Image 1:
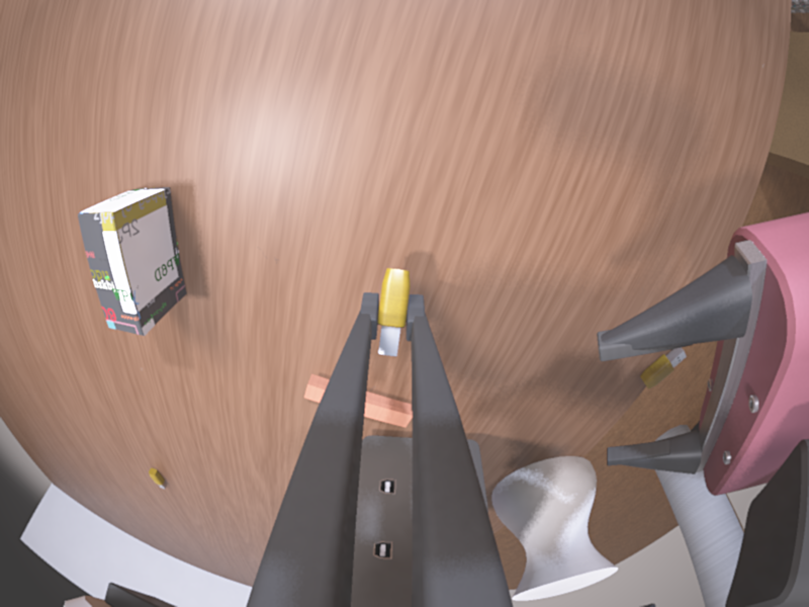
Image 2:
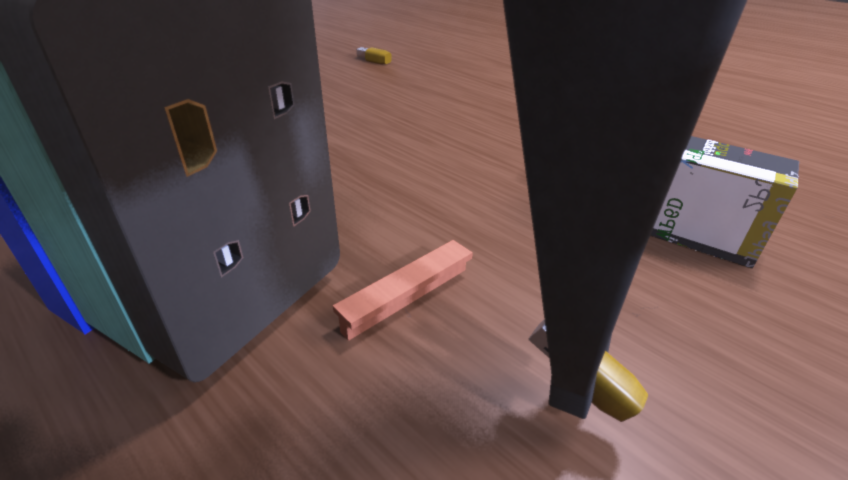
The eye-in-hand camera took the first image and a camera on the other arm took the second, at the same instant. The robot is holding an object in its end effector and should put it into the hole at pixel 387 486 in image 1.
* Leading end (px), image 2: (539, 325)

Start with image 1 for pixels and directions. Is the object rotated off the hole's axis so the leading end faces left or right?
Left

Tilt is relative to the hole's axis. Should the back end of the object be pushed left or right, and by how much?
Left, 5°
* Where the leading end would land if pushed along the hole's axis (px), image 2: (310, 233)
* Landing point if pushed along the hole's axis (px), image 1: (383, 468)

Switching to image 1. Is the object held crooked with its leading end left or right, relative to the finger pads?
Left

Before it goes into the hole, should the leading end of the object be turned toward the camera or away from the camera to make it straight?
away

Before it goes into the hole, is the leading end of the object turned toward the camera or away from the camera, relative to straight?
toward
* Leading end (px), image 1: (387, 353)
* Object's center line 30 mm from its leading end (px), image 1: (396, 279)
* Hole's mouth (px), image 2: (300, 208)

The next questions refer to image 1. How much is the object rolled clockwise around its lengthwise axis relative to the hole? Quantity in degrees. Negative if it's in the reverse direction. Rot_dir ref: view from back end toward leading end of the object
-2

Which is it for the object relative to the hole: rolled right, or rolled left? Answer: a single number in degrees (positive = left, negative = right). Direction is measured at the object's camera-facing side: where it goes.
-2
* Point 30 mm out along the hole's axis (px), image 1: (389, 458)
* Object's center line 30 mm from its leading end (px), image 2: (622, 397)
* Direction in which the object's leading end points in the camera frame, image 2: [-0.74, -0.65, 0.16]
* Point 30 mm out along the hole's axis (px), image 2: (370, 235)

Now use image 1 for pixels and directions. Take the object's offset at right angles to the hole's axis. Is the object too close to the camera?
No.
